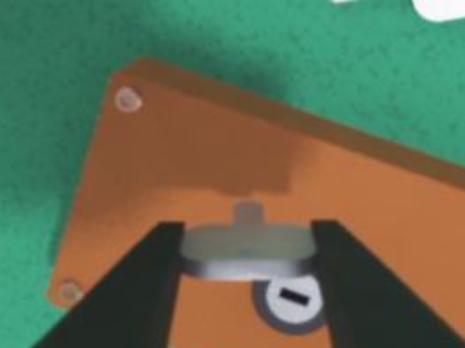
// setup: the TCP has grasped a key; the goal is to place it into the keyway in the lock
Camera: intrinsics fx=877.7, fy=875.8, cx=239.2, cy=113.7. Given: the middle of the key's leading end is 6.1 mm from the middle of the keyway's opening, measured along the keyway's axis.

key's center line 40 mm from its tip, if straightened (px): [220, 278]

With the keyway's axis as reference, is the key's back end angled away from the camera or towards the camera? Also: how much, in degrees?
towards, 5°

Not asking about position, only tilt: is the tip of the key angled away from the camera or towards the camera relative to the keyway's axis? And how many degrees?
away, 5°
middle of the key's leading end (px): [247, 205]
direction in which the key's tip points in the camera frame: [0.01, -0.14, 0.99]
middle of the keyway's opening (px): [294, 296]
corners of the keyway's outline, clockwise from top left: [281, 286], [310, 296], [307, 307], [278, 296]

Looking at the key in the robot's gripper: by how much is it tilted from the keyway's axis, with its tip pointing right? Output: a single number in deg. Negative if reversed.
-6

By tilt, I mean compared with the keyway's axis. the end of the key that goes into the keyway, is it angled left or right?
left
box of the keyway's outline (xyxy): [278, 286, 310, 307]
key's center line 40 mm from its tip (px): [248, 263]

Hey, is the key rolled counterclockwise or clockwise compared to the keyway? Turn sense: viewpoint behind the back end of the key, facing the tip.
counterclockwise

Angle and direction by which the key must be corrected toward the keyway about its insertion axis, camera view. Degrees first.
19° clockwise

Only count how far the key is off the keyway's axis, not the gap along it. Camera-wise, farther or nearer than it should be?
Nearer
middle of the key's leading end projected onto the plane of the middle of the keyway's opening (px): [250, 197]
